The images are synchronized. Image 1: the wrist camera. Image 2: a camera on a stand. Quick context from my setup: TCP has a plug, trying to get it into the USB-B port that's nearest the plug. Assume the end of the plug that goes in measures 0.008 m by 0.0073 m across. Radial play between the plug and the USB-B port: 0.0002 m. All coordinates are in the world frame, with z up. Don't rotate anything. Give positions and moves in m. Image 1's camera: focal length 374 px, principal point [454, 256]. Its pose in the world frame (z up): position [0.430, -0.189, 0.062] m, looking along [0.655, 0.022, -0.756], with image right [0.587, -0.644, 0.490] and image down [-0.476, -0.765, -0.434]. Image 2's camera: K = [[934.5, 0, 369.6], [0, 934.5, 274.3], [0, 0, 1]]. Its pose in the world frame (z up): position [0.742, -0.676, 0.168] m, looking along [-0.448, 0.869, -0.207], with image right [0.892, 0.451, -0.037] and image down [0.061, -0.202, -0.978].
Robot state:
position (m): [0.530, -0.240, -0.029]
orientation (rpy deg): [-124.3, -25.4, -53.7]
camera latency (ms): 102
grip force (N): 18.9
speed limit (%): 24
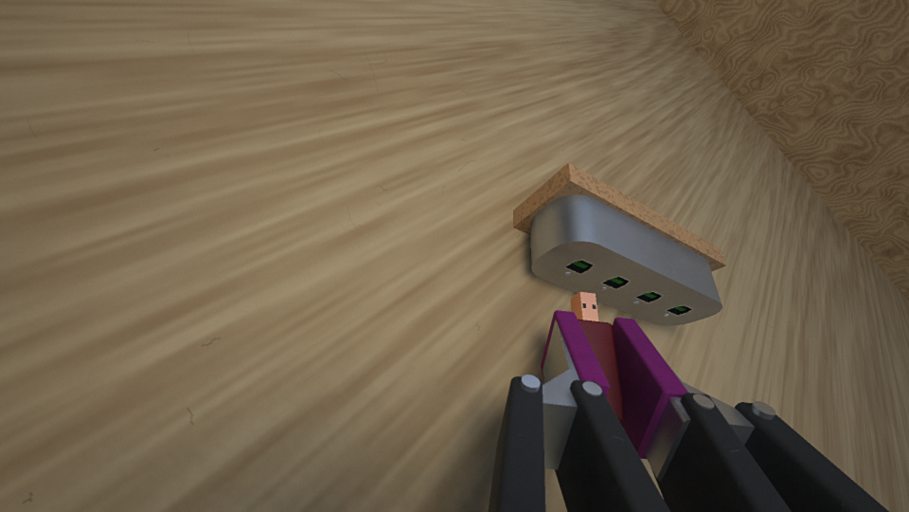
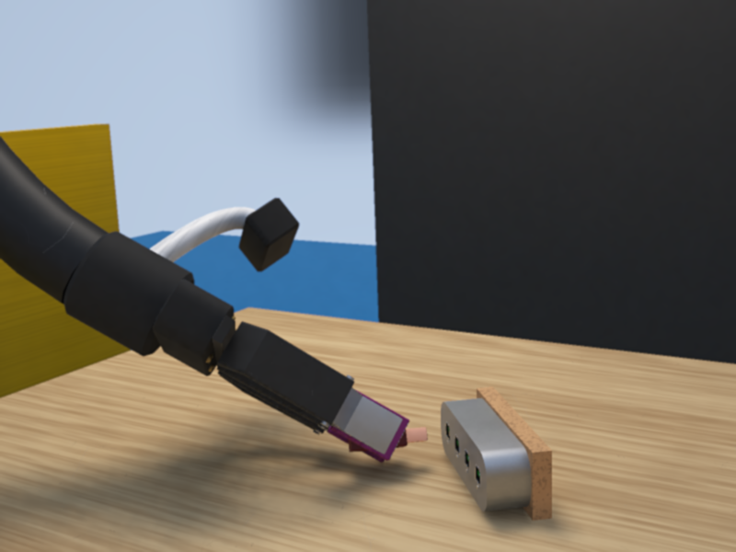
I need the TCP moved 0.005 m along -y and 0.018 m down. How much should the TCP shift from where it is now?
[0.000, -0.005, -0.018]
